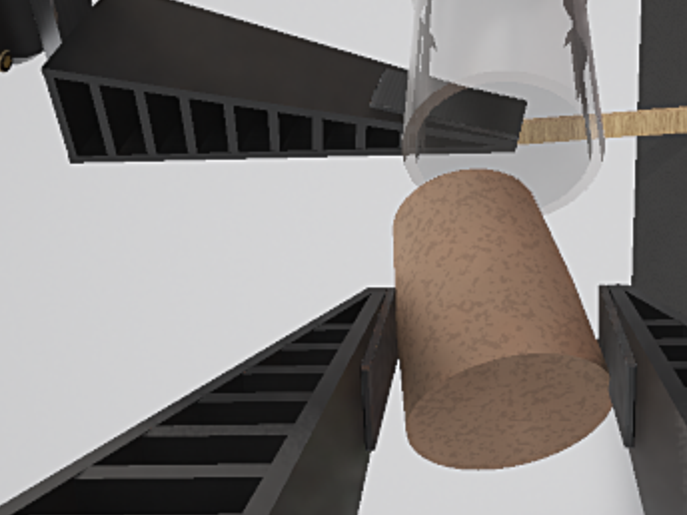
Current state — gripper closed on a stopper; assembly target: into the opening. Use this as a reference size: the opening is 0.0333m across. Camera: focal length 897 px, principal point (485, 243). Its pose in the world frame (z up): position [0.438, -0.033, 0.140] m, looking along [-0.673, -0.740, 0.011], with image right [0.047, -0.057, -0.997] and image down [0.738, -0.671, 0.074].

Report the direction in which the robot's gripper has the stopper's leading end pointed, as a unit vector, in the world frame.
[-0.99, 0.02, 0.14]
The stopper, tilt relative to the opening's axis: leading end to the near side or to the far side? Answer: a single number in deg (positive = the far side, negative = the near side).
0
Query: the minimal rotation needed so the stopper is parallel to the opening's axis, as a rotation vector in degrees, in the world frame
[0, -11, 1]
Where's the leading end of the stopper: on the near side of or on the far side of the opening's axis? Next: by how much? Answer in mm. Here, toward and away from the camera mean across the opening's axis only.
13.6 mm to the far side
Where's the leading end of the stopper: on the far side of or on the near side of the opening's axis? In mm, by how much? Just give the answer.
13.6 mm to the far side
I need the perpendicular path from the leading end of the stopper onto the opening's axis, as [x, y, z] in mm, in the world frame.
[0.4, 13.2, -8.0]
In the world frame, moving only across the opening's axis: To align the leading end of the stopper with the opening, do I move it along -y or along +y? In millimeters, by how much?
13.2 mm +y
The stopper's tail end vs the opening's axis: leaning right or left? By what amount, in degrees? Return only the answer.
11 degrees right
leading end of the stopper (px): (465, 222)
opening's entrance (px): (503, 152)
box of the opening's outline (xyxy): [415, 82, 592, 214]
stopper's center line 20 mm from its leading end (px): (484, 302)
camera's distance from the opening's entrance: 16.9 cm
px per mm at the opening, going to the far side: 4.0
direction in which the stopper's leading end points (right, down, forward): [-0.19, -0.73, 0.65]
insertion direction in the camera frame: [0.00, -0.74, 0.67]
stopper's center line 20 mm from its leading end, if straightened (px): (464, 303)
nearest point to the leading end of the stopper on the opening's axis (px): (503, 171)
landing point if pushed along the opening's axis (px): (465, 204)
